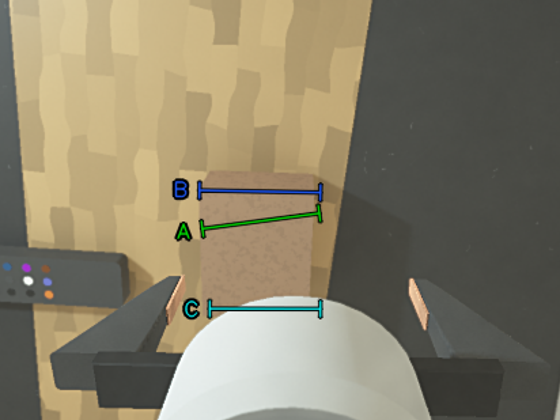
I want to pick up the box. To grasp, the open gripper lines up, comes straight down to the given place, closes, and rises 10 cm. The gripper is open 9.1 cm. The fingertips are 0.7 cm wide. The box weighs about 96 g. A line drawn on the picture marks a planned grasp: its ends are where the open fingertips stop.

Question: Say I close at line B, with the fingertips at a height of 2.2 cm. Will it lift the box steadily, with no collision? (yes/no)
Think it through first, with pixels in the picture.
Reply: Open fingertips: (199, 190) and (320, 192)
Way in: clear.
The fingers overlap it by 2.5 cm from their tips.
Width at the pads: 8.0 cm
Once gripped, the pads press on it head-on.
Weight: about 96 g
Center of mass: (258, 243), 4.3 cm horizontally from the middle of where it's gripped
The pads can hold that.
Answer: yes
